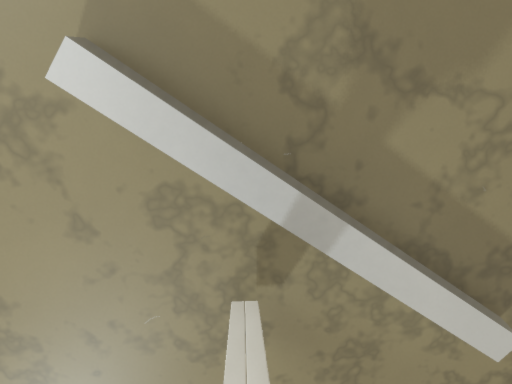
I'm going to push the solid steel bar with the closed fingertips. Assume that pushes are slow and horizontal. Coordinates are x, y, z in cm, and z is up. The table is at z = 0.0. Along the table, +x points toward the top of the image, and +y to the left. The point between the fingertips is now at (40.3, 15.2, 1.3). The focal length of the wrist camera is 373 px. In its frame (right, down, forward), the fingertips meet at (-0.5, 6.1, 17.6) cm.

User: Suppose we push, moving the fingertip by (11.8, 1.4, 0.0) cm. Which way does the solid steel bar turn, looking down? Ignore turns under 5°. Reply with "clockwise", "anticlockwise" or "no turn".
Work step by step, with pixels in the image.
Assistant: The push goes from (245, 321) to (203, 55).
In the image, it goes mostly up.
The center of mass is at (319, 222). Projected to the push's height, it's at (321, 226).
The push's line passes left of the center of mass.
Pushing up, left of the center of mass, turns it clockwise.
Answer: clockwise

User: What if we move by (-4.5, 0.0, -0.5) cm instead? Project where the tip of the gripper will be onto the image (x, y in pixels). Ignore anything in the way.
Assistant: (245, 383)

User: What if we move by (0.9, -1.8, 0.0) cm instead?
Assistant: (282, 305)
